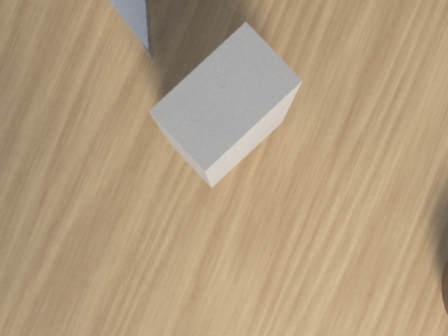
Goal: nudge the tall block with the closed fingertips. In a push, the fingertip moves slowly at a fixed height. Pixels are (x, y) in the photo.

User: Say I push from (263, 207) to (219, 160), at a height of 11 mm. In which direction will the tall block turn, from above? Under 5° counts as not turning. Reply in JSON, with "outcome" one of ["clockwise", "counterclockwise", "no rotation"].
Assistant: {"outcome": "clockwise"}
